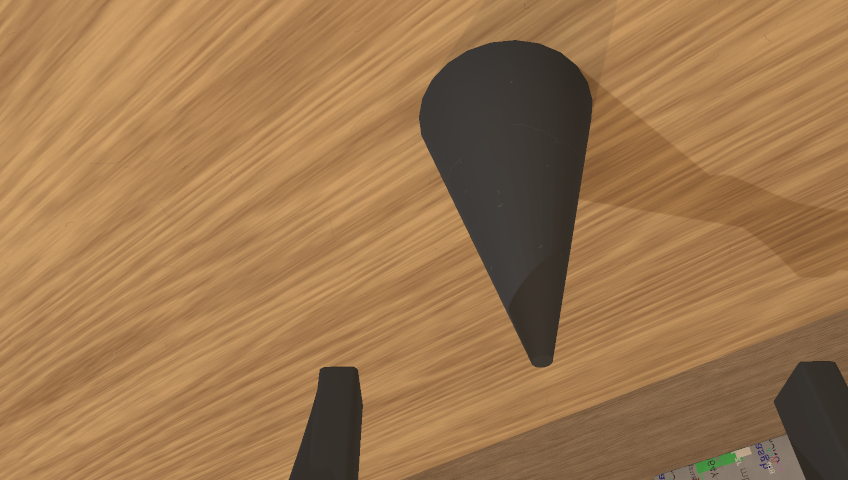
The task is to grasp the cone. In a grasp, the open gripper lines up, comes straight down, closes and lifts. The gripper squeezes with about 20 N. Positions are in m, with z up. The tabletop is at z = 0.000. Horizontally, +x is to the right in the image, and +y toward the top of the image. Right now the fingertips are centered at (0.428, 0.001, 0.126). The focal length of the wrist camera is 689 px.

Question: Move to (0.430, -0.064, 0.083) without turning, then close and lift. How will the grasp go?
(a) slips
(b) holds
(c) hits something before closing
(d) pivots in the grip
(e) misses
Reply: e
